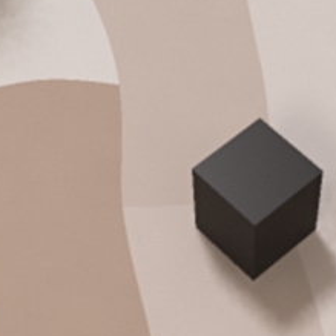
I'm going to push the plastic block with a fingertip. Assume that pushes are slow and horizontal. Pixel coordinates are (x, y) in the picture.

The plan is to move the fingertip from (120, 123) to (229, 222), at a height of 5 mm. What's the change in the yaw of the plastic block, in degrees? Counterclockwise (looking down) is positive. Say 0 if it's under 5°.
24
